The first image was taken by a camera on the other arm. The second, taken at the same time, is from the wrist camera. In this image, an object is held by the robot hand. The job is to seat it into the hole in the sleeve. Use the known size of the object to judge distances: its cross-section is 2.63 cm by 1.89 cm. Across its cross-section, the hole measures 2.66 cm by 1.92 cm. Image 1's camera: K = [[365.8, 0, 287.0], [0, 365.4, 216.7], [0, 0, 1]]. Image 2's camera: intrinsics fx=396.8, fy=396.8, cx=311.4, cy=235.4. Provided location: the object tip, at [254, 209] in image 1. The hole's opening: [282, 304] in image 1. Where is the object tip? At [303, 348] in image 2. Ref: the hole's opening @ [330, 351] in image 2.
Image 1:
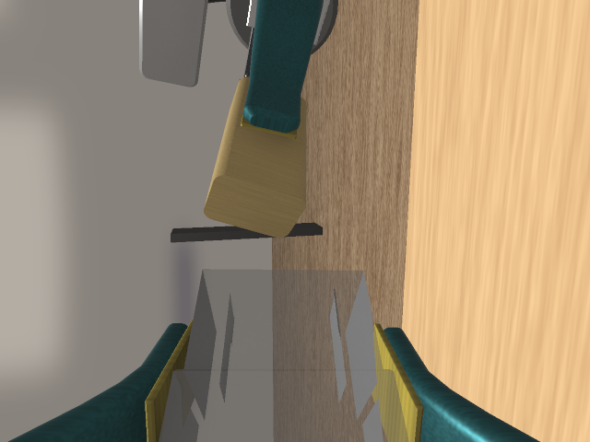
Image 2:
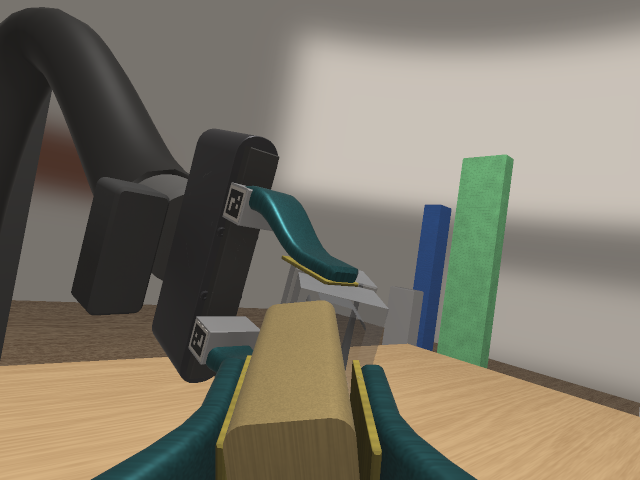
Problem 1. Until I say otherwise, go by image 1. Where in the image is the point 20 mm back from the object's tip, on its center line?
[260, 163]

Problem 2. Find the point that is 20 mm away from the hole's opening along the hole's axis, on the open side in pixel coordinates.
[282, 246]

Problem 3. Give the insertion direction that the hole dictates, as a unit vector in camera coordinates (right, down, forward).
[0.01, 0.71, -0.70]

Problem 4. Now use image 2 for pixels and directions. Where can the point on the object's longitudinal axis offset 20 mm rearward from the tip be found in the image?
[301, 387]

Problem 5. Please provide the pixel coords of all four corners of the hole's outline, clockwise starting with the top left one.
[313, 307], [368, 321], [347, 394], [292, 382]

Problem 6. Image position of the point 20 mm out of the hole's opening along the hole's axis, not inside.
[338, 380]

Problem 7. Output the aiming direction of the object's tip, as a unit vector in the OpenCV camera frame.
[0.00, -0.16, 0.99]

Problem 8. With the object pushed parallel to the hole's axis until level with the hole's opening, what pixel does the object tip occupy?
[300, 320]

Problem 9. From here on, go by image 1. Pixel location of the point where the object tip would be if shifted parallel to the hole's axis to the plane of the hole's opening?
[248, 275]

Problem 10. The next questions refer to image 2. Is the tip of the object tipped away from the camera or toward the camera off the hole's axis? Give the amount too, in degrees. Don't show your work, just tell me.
1 deg toward

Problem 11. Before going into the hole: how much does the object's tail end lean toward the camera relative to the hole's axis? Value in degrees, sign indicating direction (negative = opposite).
-1

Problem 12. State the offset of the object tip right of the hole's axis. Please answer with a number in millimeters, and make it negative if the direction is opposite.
-7.7

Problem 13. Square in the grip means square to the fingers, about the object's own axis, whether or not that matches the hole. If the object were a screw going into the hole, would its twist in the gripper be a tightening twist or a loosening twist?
It would be a loosening twist of 8 degrees.

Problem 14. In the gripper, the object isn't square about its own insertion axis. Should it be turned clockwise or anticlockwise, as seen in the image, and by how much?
clockwise, 8°

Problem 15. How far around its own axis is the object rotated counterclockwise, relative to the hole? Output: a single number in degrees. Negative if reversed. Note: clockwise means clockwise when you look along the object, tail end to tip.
20

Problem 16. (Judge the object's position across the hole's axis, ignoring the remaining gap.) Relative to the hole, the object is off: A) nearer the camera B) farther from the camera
A

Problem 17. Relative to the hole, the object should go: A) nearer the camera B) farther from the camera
B

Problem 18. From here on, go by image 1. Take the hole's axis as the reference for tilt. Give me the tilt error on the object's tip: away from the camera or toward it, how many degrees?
Away from the camera, 3°
